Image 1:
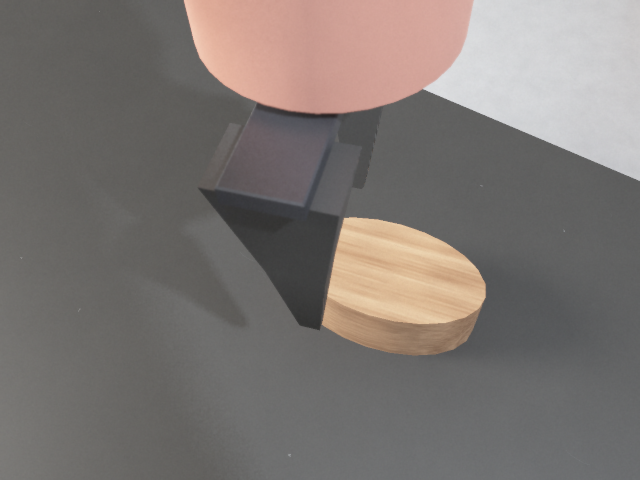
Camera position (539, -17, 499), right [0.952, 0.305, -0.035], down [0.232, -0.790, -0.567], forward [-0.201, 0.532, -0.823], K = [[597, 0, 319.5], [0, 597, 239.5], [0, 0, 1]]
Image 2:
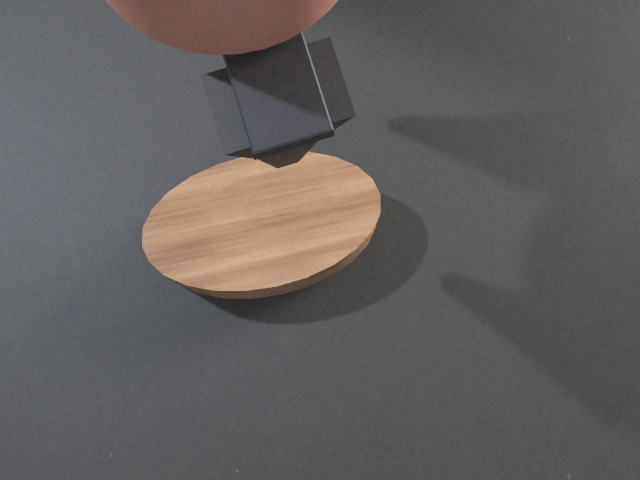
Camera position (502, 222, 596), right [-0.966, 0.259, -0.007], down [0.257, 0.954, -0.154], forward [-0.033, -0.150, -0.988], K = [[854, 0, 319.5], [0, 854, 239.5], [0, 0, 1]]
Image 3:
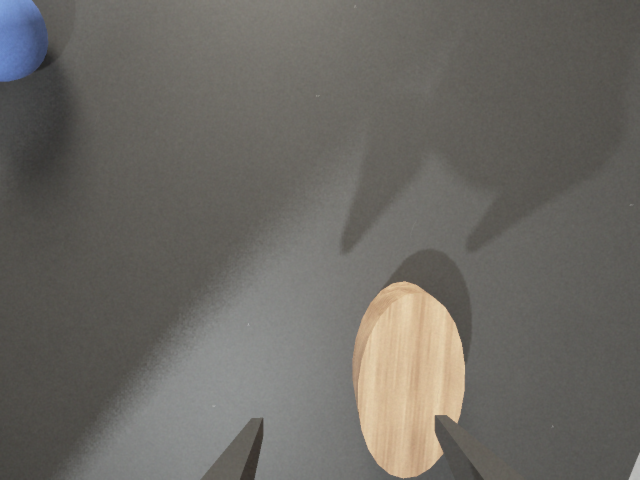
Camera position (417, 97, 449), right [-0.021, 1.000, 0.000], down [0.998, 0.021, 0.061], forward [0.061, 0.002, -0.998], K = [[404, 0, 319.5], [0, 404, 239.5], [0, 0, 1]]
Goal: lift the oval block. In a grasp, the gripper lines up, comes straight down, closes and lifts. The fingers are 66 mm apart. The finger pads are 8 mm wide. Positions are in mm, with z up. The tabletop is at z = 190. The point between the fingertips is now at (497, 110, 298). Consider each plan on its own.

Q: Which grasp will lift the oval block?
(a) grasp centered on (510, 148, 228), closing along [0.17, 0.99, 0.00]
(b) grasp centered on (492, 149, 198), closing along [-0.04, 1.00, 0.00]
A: (b)

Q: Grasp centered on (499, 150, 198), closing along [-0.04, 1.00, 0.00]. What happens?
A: It's held firmly, and lifts cleanly.

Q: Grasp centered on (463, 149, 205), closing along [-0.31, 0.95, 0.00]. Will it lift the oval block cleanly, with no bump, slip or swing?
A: No.

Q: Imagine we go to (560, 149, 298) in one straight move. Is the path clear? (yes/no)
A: yes

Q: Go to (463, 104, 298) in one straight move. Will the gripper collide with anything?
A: No.

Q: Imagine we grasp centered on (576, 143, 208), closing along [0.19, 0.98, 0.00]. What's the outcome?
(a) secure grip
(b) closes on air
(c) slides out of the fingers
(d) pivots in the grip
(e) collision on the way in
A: b

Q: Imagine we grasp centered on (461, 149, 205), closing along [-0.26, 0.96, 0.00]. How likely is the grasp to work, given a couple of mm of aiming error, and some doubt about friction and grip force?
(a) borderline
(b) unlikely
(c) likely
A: b

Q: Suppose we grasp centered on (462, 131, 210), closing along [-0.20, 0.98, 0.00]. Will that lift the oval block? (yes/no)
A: no

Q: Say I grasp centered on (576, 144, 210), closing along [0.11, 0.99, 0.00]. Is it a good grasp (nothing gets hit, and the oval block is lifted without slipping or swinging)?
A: No.

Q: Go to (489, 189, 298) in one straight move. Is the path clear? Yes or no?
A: Yes

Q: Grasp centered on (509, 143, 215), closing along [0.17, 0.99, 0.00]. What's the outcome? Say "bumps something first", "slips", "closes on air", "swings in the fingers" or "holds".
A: bumps something first

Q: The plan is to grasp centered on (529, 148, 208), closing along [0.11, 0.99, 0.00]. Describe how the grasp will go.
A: It's held firmly, and lifts cleanly.

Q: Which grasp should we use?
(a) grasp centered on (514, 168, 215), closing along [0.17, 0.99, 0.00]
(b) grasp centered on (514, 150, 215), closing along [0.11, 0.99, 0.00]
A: (b)
